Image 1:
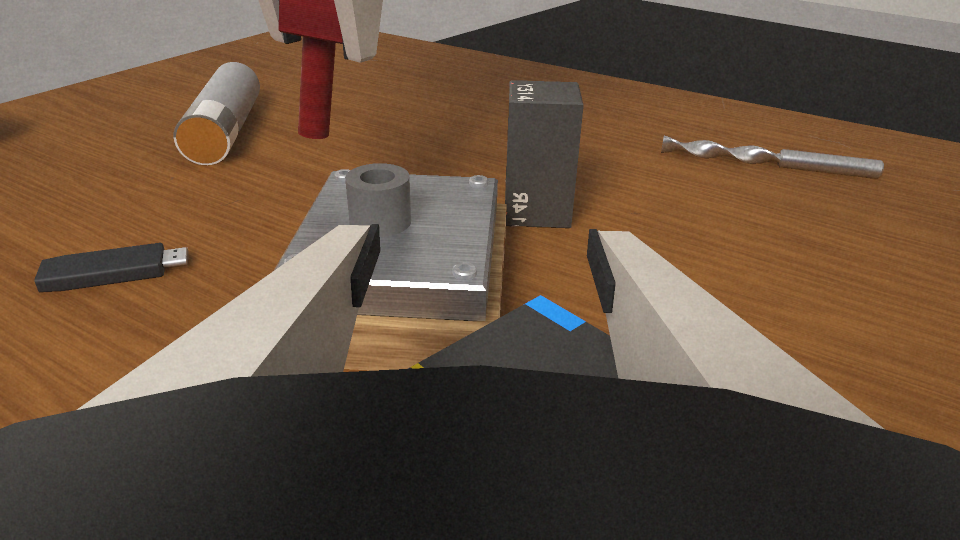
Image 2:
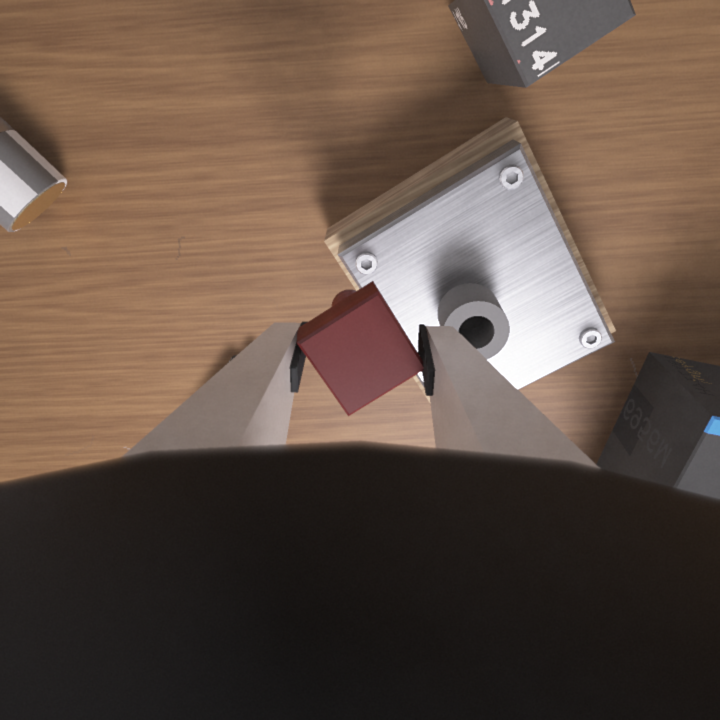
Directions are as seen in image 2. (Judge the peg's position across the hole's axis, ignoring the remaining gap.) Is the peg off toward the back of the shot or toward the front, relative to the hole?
Toward the front
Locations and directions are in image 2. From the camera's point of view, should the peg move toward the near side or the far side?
Toward the far side.
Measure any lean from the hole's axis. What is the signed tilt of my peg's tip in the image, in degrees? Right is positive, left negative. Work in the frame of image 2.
-7°
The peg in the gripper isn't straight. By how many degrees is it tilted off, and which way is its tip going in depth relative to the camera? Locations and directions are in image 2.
7°, tip away from the camera
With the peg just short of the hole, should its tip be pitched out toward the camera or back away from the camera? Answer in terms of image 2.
Out toward the camera
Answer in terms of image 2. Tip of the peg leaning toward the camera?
No
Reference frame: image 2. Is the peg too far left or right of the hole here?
left
